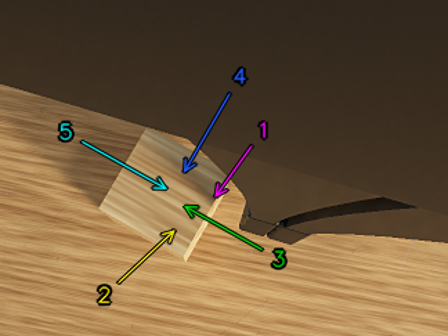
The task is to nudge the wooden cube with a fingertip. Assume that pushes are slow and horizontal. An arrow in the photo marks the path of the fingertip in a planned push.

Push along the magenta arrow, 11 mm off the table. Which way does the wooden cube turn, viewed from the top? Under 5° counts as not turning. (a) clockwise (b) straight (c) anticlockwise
a

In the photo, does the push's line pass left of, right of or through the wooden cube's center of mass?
Right of it

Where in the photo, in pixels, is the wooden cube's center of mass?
(168, 199)

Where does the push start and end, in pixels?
From (251, 146) to (215, 195)
